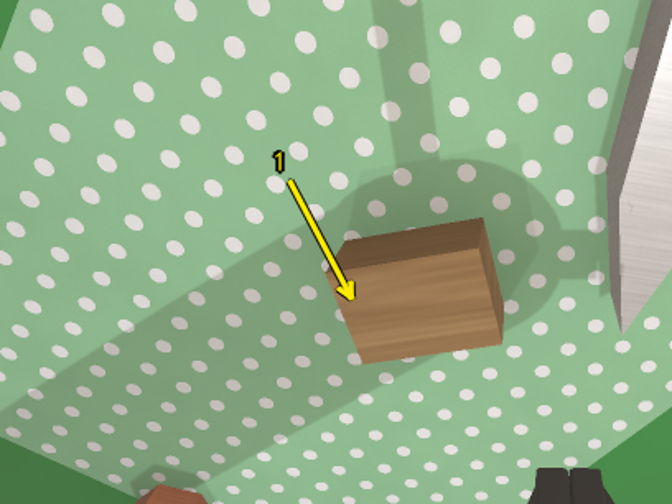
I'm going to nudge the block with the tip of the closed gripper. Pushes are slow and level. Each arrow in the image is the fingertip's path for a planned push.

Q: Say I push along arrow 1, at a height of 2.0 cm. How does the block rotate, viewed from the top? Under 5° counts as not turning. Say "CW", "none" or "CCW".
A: CCW
